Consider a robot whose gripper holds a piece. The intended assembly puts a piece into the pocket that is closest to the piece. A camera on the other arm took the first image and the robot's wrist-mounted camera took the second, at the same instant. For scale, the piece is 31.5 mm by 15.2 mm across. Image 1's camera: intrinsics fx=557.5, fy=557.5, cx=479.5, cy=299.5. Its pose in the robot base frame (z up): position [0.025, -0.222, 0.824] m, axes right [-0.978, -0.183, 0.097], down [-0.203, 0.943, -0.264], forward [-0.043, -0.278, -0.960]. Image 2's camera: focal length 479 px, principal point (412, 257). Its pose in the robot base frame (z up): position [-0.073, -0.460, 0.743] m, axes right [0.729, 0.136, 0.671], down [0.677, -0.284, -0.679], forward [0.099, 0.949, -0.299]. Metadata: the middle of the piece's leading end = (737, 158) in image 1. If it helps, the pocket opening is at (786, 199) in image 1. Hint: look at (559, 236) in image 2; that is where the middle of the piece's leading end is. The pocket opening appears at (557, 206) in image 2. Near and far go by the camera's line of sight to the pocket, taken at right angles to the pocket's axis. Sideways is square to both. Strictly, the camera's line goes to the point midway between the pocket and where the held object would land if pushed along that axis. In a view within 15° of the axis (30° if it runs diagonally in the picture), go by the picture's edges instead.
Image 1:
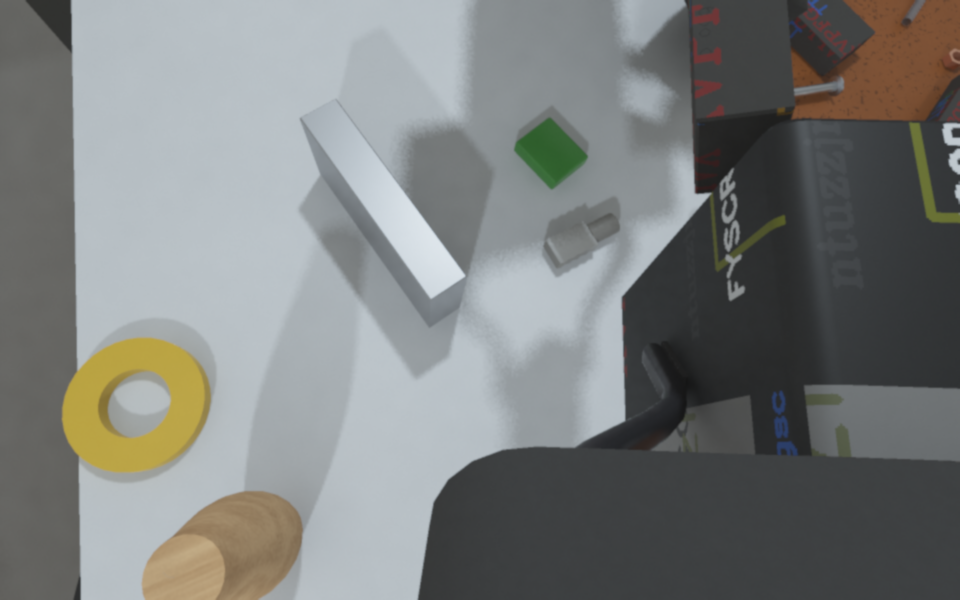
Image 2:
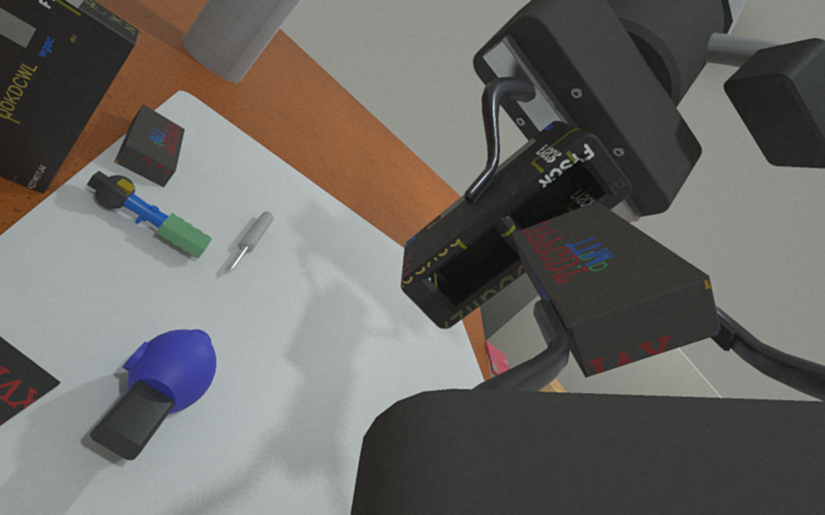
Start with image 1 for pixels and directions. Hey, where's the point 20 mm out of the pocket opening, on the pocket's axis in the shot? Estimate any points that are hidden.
(774, 101)

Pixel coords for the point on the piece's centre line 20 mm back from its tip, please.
(732, 68)

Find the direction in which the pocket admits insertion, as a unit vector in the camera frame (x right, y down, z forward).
[-0.04, 0.97, -0.26]

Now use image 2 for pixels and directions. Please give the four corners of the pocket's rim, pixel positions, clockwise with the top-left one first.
(507, 218), (581, 160), (608, 195), (534, 250)

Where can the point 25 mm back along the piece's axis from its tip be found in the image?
(581, 260)

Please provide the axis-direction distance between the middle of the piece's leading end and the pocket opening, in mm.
11

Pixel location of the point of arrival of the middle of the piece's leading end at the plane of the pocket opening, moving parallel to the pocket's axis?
(551, 226)

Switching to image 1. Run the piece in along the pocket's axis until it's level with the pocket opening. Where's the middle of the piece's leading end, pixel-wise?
(742, 212)

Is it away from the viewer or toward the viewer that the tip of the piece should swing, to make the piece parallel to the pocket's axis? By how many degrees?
0.8° toward

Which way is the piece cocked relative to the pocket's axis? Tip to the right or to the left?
Left

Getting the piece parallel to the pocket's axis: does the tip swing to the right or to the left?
Right

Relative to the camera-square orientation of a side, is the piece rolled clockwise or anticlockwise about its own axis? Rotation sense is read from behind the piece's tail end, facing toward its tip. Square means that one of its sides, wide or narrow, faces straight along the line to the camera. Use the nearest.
Anticlockwise

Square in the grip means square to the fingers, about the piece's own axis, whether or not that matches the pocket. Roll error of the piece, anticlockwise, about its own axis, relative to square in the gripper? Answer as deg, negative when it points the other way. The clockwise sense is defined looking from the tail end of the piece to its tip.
23.9

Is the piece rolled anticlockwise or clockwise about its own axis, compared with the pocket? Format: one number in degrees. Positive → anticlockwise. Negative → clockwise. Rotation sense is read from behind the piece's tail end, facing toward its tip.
-19.1

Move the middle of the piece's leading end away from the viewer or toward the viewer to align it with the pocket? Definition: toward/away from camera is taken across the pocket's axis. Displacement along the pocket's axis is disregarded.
Toward

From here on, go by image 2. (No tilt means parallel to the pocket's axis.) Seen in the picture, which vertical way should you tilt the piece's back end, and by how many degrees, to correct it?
Down, 2.1°

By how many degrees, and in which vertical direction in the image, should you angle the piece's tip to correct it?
2.1° up
